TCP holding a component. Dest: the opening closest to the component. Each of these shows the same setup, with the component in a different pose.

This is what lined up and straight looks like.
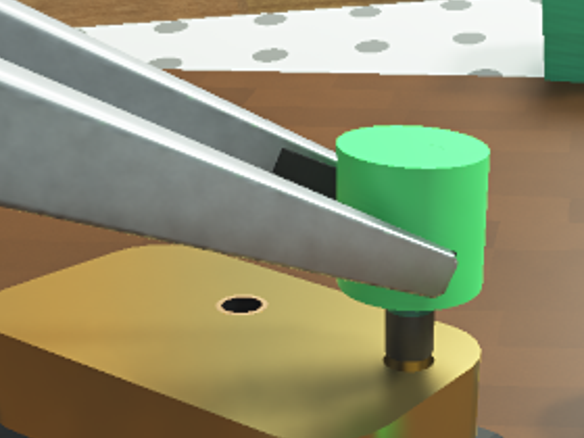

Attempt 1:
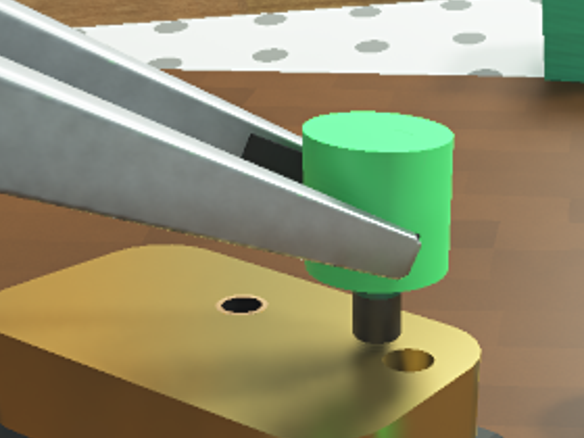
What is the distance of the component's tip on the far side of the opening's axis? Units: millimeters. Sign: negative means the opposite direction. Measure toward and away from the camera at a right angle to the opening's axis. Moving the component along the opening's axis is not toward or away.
+4.9
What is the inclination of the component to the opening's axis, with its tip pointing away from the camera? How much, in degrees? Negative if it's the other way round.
0
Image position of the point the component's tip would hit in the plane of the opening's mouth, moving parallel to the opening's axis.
(376, 345)
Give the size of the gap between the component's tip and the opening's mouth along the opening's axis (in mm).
1.9 mm

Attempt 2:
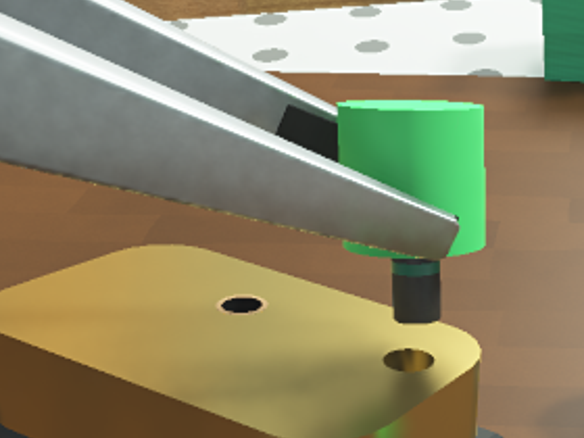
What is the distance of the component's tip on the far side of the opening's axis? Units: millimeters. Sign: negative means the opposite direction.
+3.1
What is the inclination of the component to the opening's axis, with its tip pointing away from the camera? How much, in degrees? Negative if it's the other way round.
-10
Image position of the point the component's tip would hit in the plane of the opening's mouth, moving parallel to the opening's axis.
(416, 351)
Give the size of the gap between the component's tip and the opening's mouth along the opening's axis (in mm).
5.6 mm

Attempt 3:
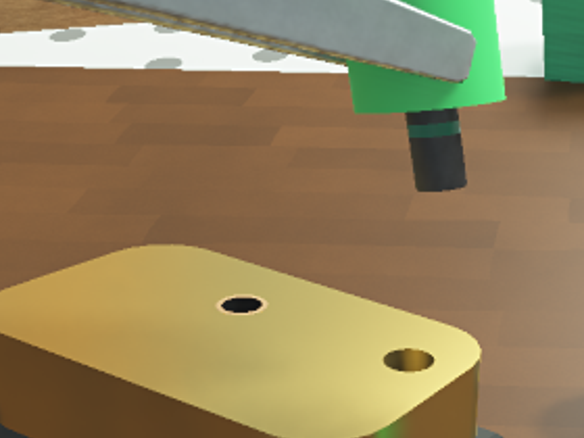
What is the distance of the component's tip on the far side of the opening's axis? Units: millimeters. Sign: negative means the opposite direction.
+0.1
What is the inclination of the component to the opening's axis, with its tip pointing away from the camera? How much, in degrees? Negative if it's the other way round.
-10
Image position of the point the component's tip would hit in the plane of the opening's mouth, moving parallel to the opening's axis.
(435, 360)
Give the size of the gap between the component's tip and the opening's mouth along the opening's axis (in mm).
27.8 mm

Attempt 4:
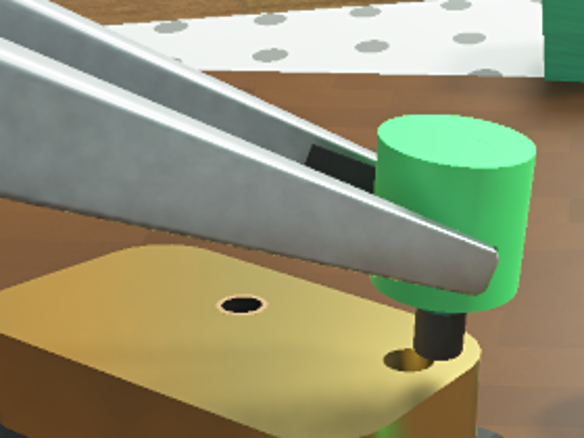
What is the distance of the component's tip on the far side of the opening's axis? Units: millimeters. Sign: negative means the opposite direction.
-5.5
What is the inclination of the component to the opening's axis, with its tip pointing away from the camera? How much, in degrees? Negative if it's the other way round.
+3
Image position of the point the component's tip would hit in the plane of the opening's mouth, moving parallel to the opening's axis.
(436, 377)
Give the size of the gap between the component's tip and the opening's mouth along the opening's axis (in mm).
4.9 mm

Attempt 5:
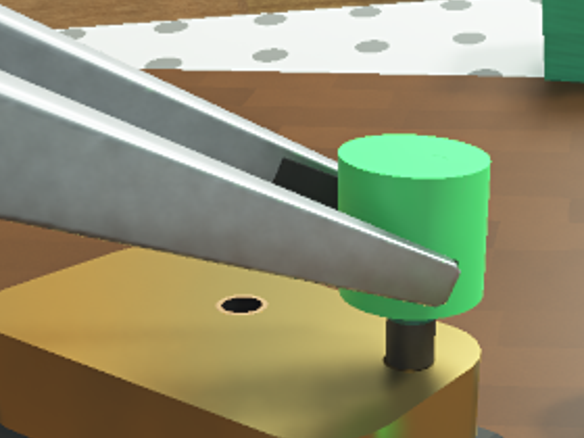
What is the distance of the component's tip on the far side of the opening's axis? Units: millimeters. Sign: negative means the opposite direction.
-0.1
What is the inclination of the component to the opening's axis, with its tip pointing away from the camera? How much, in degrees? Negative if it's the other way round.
0
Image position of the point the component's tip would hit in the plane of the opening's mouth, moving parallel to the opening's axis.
(410, 360)
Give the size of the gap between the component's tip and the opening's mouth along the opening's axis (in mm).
0.2 mm

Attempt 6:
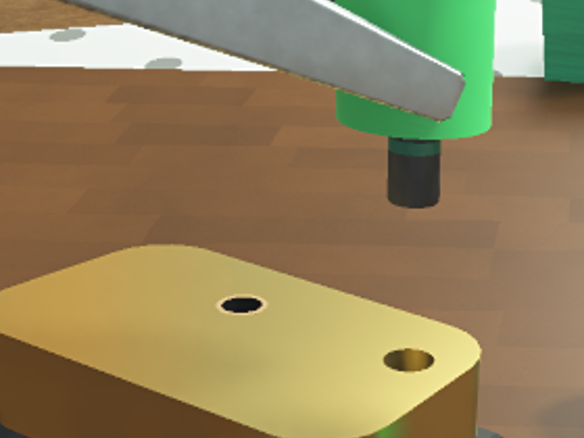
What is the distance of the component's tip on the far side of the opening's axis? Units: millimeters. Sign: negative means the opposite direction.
0.0
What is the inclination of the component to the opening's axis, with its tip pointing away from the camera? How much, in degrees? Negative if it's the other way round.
-2
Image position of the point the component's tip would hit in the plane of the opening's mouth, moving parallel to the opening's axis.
(409, 360)
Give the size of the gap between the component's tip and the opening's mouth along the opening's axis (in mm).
25.6 mm

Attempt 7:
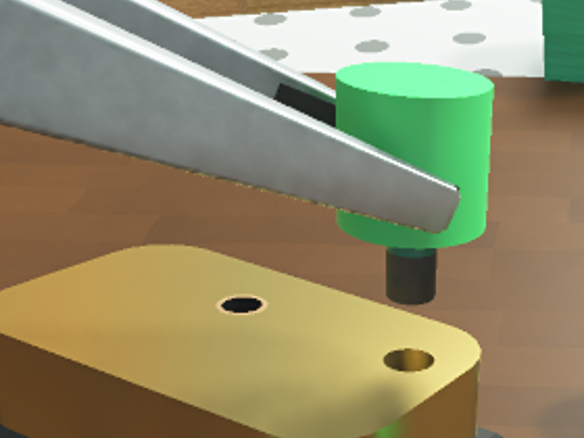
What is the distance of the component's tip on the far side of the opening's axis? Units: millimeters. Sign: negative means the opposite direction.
0.0
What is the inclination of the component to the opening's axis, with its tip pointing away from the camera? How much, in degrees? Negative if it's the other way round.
0
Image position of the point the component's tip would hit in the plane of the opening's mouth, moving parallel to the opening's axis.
(408, 360)
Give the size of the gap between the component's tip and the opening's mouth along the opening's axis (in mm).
10.8 mm
